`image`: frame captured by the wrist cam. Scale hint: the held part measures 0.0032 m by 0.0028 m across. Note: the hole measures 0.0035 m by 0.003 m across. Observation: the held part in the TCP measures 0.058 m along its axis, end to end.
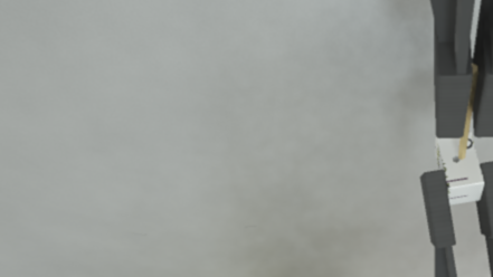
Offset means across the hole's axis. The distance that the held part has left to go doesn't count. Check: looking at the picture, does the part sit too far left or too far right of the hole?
Too far right

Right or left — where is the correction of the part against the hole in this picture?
Left

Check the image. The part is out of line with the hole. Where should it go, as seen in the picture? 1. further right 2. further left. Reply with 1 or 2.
2

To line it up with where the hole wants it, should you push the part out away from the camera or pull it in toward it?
Pull in

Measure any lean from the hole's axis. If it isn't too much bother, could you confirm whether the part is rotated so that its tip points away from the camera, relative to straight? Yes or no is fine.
Yes
